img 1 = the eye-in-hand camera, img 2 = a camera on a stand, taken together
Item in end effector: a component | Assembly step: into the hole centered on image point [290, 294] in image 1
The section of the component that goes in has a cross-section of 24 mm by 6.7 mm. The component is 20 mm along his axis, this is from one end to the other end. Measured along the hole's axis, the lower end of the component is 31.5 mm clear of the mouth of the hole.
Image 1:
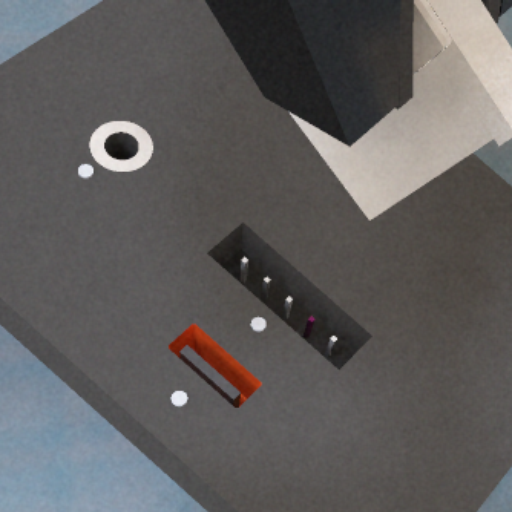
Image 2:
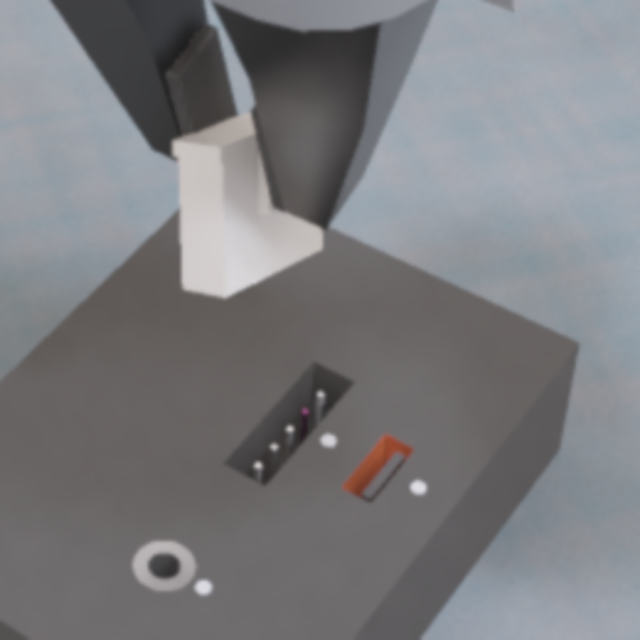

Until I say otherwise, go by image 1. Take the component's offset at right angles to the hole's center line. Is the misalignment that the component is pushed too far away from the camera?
Yes
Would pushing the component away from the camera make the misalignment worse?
Yes
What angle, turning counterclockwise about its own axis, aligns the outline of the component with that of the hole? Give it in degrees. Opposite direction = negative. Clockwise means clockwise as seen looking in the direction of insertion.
0
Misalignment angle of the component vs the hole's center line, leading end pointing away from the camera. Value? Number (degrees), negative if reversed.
-4
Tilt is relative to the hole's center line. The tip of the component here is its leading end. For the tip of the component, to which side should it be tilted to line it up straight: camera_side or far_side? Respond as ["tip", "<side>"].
["tip", "far_side"]
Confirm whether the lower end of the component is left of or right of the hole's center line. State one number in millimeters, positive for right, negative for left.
-1.6
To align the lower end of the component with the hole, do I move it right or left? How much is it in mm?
Right, 1.6 mm
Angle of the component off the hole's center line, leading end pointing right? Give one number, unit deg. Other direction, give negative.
-26
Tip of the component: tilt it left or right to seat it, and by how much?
Right by 26°
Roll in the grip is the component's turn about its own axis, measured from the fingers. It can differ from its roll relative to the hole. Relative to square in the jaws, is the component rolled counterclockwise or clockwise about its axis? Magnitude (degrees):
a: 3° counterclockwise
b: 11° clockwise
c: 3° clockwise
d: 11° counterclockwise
c
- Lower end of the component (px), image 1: (314, 112)
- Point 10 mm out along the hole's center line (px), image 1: (297, 262)
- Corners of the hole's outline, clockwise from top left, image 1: (206, 253), (243, 222), (372, 335), (339, 370)
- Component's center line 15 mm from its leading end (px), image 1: (407, 27)
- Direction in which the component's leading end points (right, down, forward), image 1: [-0.64, 0.26, 0.72]
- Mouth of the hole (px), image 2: (290, 422)
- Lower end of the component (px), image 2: (254, 270)
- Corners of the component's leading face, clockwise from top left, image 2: (183, 290), (280, 243), (322, 250), (225, 298)
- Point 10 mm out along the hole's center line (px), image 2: (293, 374)
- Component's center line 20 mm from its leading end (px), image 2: (250, 125)
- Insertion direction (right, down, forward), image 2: [0.04, 0.79, 0.61]
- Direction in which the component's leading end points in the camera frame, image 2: [0.05, 0.98, 0.20]
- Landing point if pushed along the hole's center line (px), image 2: (246, 427)
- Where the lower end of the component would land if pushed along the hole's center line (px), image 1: (287, 253)
